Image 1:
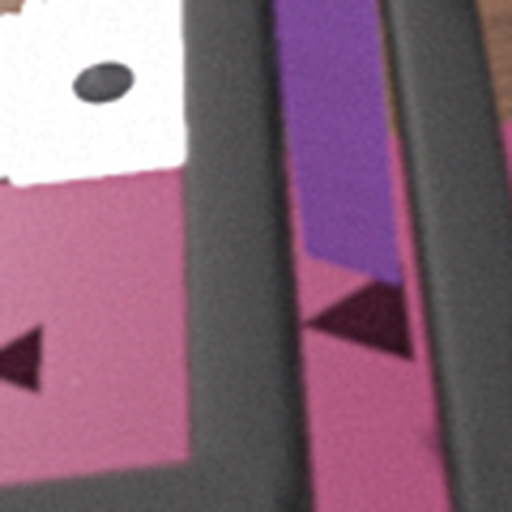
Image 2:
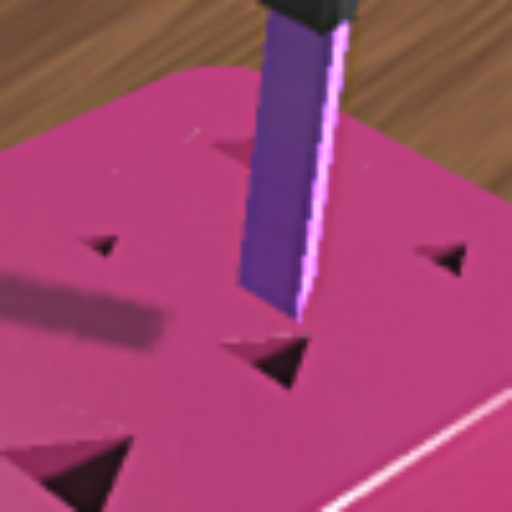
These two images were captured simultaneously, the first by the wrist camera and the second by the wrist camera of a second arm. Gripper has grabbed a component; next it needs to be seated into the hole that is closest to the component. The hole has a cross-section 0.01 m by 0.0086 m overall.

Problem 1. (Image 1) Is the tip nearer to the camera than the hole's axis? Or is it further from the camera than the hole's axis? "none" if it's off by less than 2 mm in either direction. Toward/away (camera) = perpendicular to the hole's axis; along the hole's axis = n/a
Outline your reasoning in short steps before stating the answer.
Image 1: tip at (365, 248), hole at (372, 315)
Image 2: tip at (282, 294), hole at (273, 355)
Let g be the gap along the axis, d the offset away from image 1's camera, and s the offset to the right in image 1
s ≈ 0.0 mm
In image 1 it looks 5.0 mm out along the axis: 0.62 g + 0.78 d = 5.0
In image 2 it looks 6.2 mm out along the axis: 0.79 g - 0.38 d - 0.48 s = 6.2
Solving: g = 7.9 mm, d = 0.1 mm
Answer: none
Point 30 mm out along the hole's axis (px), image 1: (344, 42)
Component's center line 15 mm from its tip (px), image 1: (351, 112)
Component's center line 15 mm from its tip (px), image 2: (298, 168)
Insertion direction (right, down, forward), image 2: [-0.03, 0.84, 0.54]
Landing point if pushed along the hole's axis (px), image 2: (274, 356)
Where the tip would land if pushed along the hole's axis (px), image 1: (372, 314)
